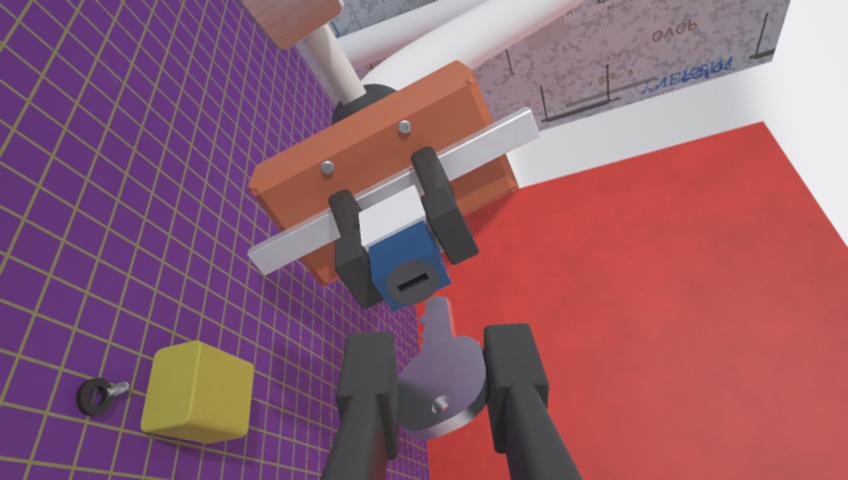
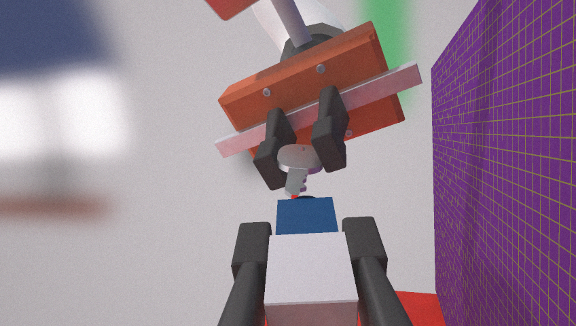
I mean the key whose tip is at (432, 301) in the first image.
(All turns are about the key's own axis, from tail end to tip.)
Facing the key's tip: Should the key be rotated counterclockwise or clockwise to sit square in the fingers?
counterclockwise
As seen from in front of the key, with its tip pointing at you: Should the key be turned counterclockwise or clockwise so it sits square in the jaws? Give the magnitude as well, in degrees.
counterclockwise, 28 deg
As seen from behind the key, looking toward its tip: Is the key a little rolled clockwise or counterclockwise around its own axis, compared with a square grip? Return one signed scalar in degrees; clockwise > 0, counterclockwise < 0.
-28
